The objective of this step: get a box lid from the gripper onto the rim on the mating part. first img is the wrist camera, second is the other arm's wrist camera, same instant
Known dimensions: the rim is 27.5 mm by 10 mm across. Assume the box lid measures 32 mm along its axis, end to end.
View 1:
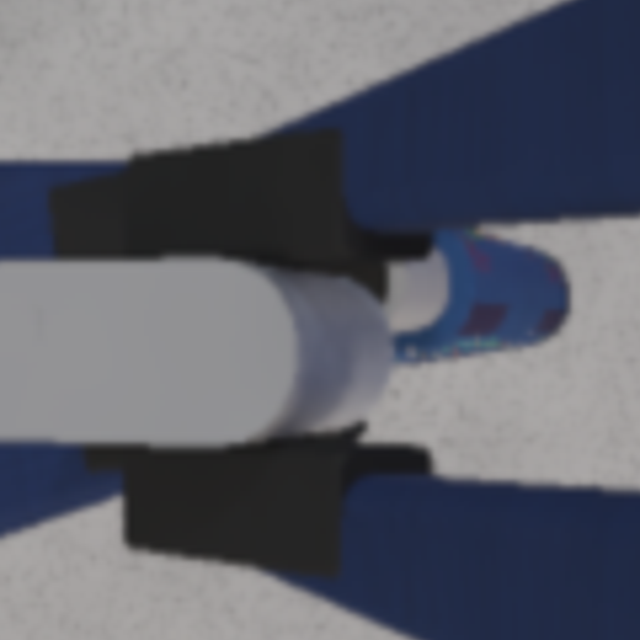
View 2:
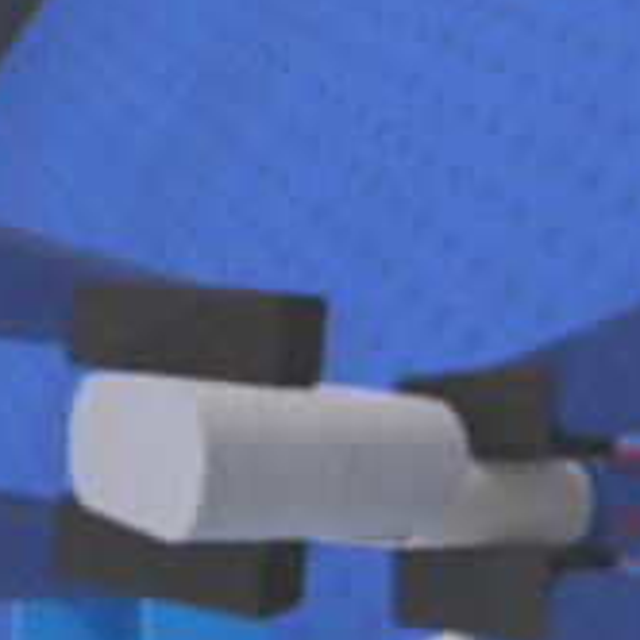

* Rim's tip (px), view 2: (365, 501)
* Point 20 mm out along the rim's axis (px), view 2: (212, 498)
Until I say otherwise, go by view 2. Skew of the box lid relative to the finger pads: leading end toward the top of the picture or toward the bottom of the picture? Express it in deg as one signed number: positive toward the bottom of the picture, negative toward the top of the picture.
0.0
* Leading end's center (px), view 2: (380, 456)
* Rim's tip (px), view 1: (266, 292)
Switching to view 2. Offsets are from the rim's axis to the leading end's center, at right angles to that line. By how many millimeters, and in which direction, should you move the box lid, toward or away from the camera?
4.0 mm away from the camera
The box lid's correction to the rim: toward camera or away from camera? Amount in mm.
Away from camera, 4.0 mm.
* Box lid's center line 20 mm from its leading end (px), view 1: (156, 352)
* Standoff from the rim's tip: 0.7 mm
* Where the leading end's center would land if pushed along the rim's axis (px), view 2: (385, 456)
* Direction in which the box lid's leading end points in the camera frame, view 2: [0.82, 0.03, 0.57]
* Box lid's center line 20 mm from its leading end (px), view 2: (227, 453)
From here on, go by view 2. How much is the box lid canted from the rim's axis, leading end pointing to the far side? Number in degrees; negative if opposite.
2.0
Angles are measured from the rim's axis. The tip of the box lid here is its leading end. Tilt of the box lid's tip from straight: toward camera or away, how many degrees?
Away, 2.0°
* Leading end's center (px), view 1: (231, 352)
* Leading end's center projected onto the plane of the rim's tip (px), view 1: (233, 352)
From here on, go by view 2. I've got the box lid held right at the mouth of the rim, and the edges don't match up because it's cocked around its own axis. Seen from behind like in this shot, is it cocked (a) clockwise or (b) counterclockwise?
a
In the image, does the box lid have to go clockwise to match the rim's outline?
No.
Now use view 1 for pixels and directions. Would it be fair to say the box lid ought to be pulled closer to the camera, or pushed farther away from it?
pulled
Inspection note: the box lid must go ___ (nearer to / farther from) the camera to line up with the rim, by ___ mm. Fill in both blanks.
Nearer to, 3.2 mm
